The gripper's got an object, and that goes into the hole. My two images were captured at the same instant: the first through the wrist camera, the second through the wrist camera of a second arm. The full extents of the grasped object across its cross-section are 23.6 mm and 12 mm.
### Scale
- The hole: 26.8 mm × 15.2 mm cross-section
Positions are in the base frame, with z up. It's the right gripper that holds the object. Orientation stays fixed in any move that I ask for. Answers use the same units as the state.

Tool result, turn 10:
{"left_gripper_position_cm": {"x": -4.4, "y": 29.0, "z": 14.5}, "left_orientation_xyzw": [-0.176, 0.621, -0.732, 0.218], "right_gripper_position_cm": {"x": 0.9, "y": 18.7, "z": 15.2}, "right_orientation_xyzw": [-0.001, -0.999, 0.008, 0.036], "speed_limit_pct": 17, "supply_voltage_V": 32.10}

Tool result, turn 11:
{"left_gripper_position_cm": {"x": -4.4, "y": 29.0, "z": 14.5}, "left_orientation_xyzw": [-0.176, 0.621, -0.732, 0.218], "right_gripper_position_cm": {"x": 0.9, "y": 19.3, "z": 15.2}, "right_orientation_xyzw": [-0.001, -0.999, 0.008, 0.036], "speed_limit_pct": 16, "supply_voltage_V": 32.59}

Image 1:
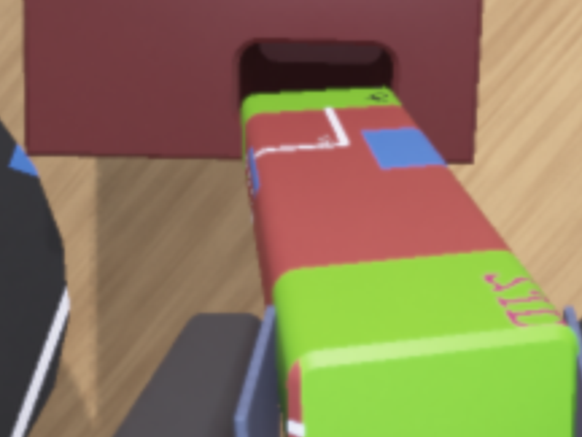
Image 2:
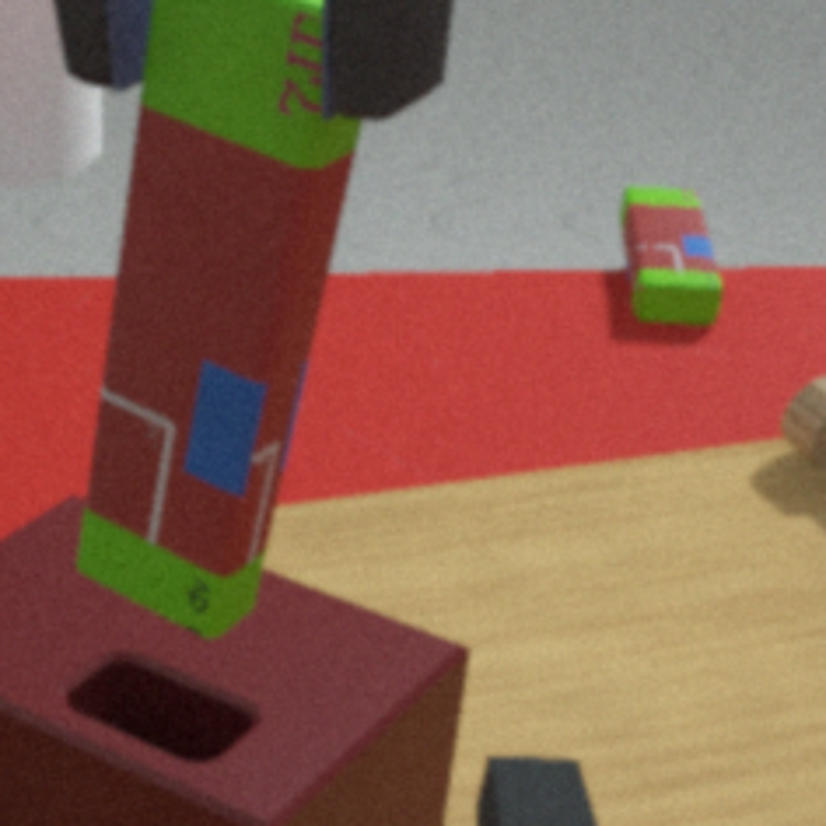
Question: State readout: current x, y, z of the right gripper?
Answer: {"x": 0.9, "y": 19.3, "z": 15.2}

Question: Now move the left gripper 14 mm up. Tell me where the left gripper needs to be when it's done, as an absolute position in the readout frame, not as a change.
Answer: {"x": -4.4, "y": 29.0, "z": 15.9}
